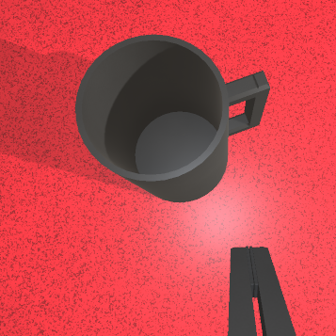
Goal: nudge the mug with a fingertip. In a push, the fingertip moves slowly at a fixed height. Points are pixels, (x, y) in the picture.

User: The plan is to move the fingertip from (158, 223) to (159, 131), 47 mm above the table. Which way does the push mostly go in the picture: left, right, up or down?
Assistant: up

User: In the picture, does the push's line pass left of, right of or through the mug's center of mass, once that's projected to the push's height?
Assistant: Left of it

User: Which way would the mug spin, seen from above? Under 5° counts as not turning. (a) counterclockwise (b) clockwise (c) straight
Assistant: b
